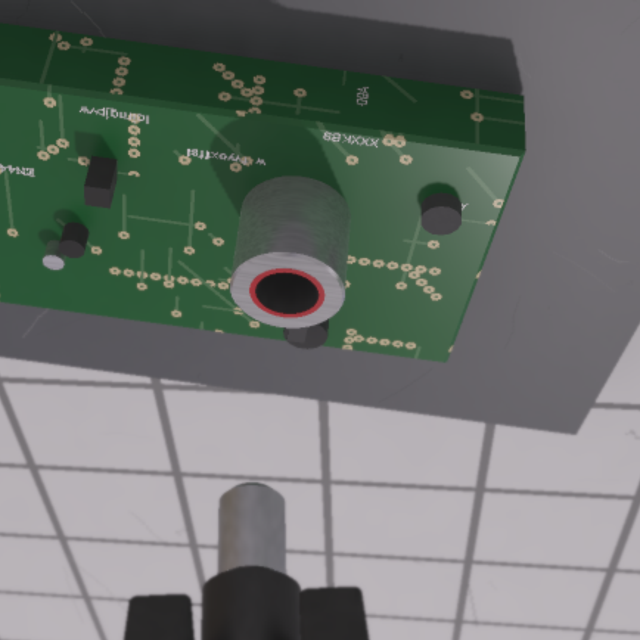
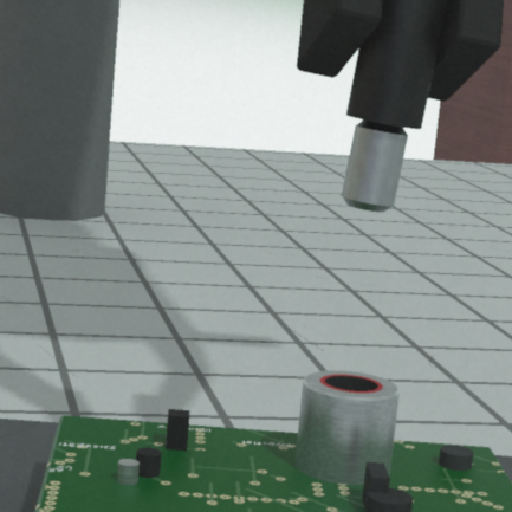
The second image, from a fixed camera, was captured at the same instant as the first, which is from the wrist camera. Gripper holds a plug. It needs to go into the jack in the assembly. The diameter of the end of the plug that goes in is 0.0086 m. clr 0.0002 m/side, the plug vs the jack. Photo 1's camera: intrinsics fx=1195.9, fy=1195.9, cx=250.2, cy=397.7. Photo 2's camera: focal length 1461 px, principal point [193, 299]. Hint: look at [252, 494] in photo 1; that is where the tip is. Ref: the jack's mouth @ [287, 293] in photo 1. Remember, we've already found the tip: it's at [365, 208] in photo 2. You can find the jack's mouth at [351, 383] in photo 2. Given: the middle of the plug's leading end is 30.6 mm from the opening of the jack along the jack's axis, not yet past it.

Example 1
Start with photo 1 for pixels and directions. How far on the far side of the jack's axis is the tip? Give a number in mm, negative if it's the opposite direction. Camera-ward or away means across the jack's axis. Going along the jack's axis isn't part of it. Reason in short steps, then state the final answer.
Photo 1: tip at [252, 494], jack at [287, 293]
Photo 2: tip at [365, 208], jack at [351, 383]
Let g be the gap along the axis, d the offset away from photo 1's camera, and s the offset to the right in photo 1
s ≈ -1.5 mm
In photo 1 it looks 26.2 mm out along the axis: 0.77 g + 0.64 d = 26.2
In photo 2 it looks 28.2 mm out along the axis: 0.96 g - 0.27 d + 0.05 s = 28.2
Solving: g = 30.6 mm, d = 4.1 mm
So: 4.1

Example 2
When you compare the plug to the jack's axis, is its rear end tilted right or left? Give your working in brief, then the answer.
Tip at [252, 494]
10 mm back along its center line: [251, 562]
If it were straight, that would be at [243, 563]
The difference has a component of 7.9 px right
At about 8.04 px/mm, that's 7.9 / 8.04 = 1.0 mm
Its rear end leans asin(1.0 / 10) = 6° that way, so its tip points left
So: right

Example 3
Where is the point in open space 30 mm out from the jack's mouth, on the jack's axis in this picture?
[266, 474]

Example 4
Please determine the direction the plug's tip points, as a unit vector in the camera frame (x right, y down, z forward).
[0.00, -0.80, 0.60]

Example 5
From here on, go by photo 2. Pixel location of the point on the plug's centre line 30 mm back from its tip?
[403, 21]

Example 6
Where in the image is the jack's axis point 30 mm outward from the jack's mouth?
[370, 208]

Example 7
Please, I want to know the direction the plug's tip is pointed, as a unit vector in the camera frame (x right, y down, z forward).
[-0.18, 0.97, 0.19]

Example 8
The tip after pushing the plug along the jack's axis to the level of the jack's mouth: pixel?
[346, 390]

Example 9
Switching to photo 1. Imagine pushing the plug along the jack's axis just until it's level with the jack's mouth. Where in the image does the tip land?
[274, 311]
